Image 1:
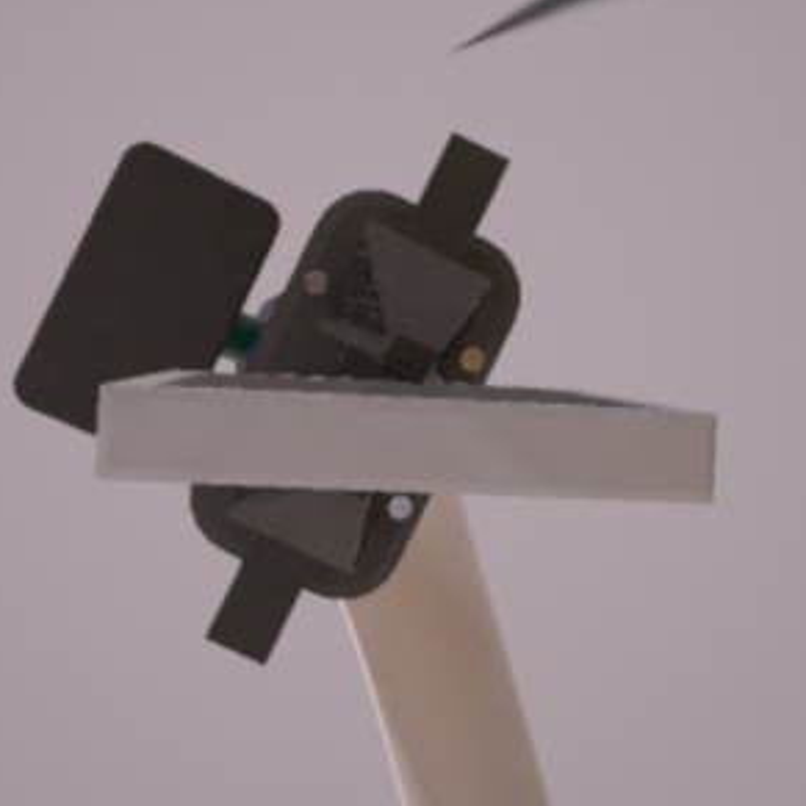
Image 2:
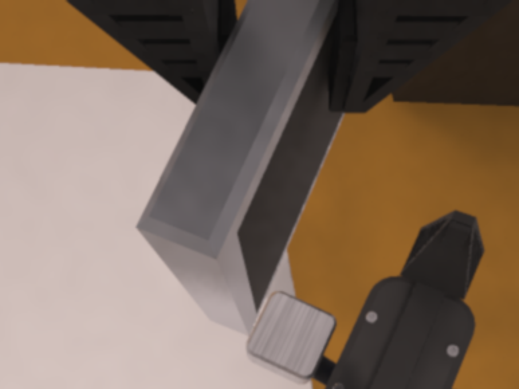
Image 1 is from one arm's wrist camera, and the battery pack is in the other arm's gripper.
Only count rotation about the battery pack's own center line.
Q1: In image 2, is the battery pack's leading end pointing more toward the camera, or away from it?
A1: Away
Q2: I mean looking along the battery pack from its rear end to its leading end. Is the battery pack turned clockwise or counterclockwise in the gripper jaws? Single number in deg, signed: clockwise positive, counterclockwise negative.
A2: 23
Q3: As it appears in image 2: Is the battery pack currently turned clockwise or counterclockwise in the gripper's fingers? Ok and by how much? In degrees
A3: 23° clockwise
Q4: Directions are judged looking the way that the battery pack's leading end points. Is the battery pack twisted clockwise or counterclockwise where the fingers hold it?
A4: Clockwise
